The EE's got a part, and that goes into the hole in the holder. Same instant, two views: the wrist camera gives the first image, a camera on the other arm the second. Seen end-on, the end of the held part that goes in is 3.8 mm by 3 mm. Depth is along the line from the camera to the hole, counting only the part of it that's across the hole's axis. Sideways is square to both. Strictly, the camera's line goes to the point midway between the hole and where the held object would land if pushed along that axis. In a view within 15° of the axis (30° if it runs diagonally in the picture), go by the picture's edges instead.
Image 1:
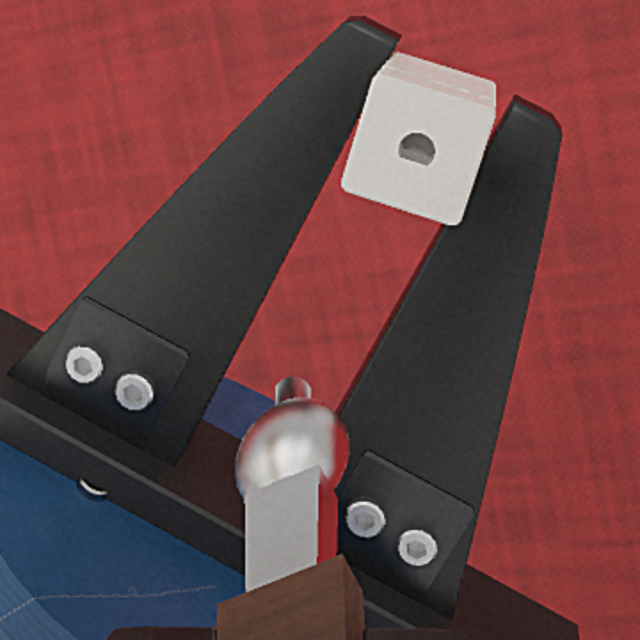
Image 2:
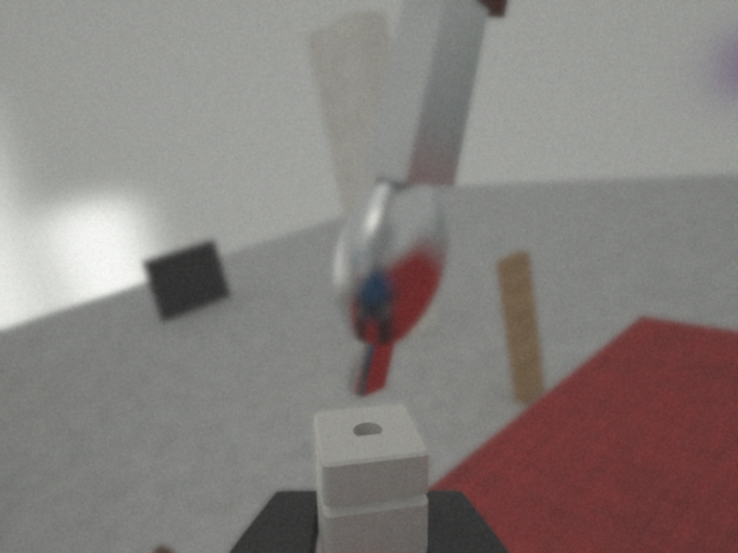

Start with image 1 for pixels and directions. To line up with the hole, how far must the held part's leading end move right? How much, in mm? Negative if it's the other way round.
2.2
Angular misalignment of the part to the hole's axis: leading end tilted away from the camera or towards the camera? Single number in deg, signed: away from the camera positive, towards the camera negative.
-3
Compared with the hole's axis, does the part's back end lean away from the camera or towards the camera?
Away
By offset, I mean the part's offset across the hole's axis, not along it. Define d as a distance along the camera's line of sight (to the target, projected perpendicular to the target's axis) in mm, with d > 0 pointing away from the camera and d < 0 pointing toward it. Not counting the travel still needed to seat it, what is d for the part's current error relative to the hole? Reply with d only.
25.2
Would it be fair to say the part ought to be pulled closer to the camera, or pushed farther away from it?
pulled
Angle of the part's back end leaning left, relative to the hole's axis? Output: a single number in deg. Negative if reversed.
-11
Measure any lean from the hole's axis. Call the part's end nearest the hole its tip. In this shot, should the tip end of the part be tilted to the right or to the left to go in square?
It should be tilted to the right.
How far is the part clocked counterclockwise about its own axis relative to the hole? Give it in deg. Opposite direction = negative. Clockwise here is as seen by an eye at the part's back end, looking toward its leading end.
41
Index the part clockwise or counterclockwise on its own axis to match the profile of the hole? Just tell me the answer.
Clockwise
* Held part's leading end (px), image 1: [292, 391]
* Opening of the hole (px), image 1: [416, 150]
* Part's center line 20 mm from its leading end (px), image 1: [291, 503]
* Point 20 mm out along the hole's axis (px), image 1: [402, 188]
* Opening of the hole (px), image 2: [367, 430]
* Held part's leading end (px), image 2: [365, 388]
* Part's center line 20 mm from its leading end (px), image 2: [413, 166]
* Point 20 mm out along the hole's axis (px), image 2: [366, 299]
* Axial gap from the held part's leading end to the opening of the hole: 19.0 mm
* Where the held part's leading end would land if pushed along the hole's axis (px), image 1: [319, 331]
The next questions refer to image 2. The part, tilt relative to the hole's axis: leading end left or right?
Left
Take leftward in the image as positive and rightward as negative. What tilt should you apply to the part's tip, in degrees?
-12°
